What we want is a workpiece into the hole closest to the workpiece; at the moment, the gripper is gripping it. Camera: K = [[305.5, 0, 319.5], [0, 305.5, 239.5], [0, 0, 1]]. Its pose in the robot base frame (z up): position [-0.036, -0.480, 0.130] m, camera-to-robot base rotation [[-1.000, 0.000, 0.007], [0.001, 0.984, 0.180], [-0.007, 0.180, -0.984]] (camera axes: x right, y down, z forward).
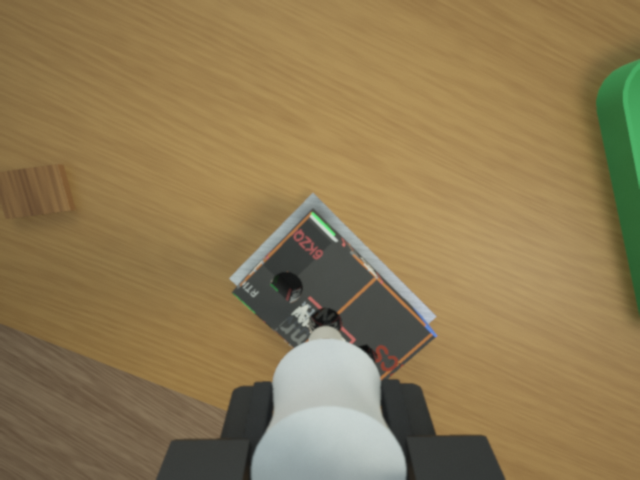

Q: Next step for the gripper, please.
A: It's lined up and straight, so guide it straight in.
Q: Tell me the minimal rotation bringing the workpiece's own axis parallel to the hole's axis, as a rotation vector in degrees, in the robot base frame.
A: [0, 0, 0]
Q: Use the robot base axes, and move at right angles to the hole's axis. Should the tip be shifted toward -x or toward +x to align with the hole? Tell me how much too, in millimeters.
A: 0.0 mm
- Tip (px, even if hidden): (325, 338)
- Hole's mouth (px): (325, 323)
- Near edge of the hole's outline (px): (324, 307)
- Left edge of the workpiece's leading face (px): (313, 338)
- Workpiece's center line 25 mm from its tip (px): (326, 367)
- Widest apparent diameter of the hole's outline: 34 px
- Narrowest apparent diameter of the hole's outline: 32 px
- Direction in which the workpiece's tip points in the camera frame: [0.01, -0.18, 0.98]
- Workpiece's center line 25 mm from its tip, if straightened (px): (326, 367)
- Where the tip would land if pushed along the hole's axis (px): (325, 323)
